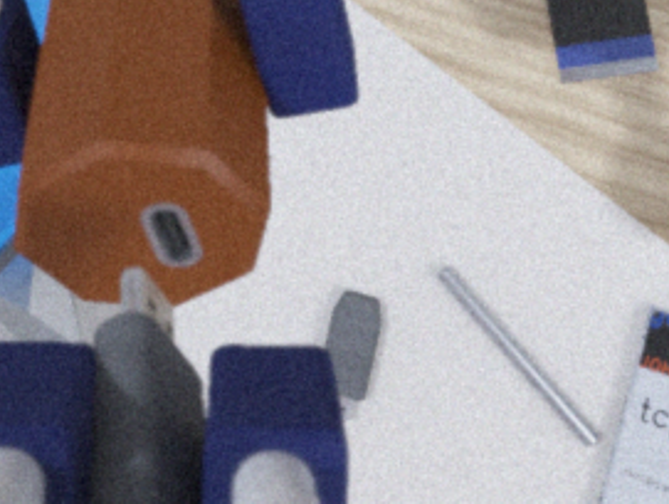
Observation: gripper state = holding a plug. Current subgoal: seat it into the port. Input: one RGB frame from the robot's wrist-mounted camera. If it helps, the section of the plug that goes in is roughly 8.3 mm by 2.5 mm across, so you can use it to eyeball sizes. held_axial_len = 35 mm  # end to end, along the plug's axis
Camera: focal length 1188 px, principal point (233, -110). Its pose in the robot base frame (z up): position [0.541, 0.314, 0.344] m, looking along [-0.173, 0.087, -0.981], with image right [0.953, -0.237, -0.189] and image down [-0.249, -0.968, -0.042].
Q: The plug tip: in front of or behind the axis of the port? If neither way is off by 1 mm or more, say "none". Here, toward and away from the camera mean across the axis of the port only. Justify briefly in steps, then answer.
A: Leading end at (147, 292), port at (172, 235)
Gap along the axis ≈ 10.4 mm
Pushed straight in, it lands at (152, 203)
Its miss has a component of 31.2 px toward the viewer
Scale that way ≈ 6.16 px/mm
Offset = 31.2 / 6.16 = 5.1 mm
Answer: In front
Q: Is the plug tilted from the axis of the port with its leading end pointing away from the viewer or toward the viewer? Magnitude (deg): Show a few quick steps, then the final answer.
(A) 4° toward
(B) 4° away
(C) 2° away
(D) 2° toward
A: If it were straight, the plug would be seen about 55° from end-on
It's seen about 51° from end-on
Its tail end leans 55 - 51 = 4° toward the viewer, so its leading end points away from the viewer
Answer: B
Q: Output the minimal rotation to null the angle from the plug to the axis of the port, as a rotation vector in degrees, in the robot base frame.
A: [2, -4, -3]
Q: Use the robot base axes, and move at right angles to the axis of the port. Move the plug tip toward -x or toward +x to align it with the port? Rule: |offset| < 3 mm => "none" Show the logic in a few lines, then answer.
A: Move to the right ≈ 2.2 mm, along [0.93, -0.28, -0.24]
Move away from the viewer ≈ 5.1 mm, along [-0.36, -0.71, -0.60]
x: 2.2 × 0.93 + 5.1 × -0.36 = 0.2 mm
Answer: none
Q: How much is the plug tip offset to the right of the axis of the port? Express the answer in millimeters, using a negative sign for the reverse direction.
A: -2.2
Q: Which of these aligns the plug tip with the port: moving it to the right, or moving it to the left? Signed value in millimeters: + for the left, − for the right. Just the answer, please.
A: -2.2
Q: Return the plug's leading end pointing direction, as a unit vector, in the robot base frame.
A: [-0.09, 0.61, -0.78]
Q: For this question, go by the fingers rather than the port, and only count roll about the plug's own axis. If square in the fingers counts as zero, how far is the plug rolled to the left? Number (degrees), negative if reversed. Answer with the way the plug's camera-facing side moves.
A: +25
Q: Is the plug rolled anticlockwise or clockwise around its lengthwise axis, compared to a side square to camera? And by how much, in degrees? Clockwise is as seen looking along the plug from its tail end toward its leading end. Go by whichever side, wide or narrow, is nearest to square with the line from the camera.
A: 26° anticlockwise
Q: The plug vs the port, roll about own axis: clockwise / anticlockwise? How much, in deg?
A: 11° anticlockwise
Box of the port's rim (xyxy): [150, 209, 193, 261]
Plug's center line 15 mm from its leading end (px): (151, 438)
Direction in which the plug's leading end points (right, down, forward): [-0.08, -0.54, 0.84]
